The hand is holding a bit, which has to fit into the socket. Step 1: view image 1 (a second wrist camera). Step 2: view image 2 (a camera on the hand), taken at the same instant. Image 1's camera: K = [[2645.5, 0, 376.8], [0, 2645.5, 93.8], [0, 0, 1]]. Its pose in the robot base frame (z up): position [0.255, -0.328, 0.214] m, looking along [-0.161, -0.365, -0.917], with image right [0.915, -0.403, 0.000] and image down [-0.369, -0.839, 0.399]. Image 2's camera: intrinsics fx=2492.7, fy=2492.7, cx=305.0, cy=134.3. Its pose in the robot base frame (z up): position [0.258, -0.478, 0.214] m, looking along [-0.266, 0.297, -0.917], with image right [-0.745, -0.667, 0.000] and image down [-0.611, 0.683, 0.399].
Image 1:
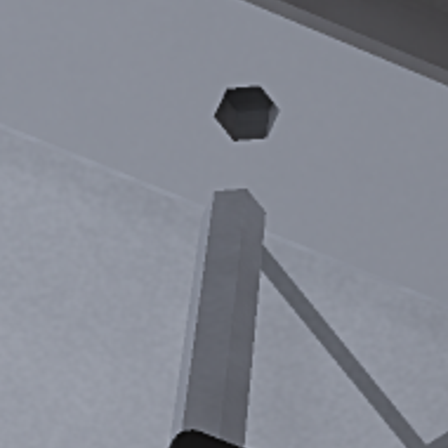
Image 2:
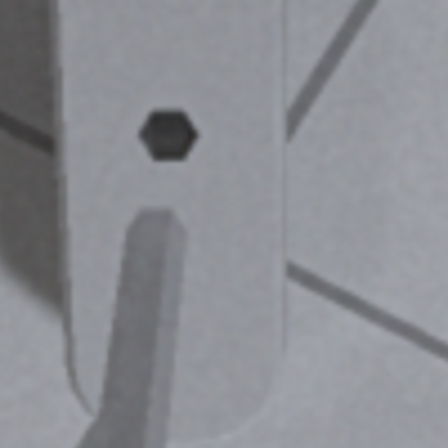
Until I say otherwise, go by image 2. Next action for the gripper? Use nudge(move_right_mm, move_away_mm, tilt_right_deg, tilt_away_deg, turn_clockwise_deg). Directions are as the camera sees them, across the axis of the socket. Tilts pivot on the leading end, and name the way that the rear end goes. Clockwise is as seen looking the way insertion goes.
nudge(0.0, -0.1, 0, 0, 0)
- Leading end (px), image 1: [233, 213]
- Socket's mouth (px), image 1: [246, 113]
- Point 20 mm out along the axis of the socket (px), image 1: [235, 220]
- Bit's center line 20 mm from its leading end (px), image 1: [218, 341]
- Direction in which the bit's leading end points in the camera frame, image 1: [0.00, -0.40, 0.92]
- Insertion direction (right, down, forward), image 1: [0.00, -0.40, 0.92]
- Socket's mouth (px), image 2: [168, 135]
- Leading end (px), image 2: [156, 230]
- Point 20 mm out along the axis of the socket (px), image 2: [155, 235]
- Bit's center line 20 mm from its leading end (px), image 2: [142, 349]
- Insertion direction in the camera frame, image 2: [0.00, -0.40, 0.92]
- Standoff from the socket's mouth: 1.9 cm
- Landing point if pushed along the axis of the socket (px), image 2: [168, 136]
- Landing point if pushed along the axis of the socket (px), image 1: [245, 112]
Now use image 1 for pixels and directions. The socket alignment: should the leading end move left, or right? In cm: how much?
0.0 cm
